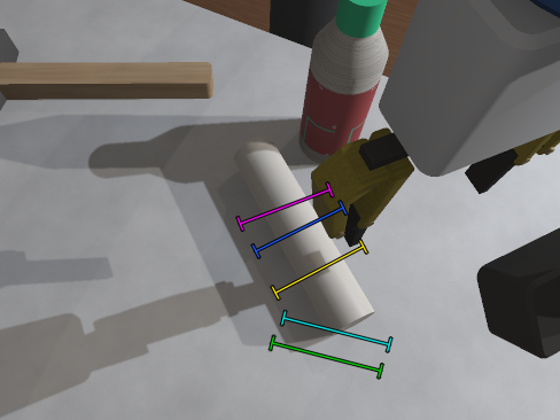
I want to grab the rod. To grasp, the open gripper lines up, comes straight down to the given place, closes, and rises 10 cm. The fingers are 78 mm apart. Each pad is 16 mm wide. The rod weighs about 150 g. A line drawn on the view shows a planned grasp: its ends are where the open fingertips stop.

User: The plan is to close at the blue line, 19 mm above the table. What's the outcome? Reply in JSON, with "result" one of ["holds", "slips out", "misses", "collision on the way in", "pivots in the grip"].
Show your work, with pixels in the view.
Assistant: Open fingertips: (255, 251) and (343, 207)
Way in: clear.
The fingers overlap it by 17 mm from their tips.
Width at the pads: 35 mm
Once gripped, the pads press on it about 5° from head-on.
Weight: about 150 g
Center of mass: (299, 230), 1 mm horizontally from the middle of where it's gripped
The pads can hold that.
Answer: {"result": "holds"}
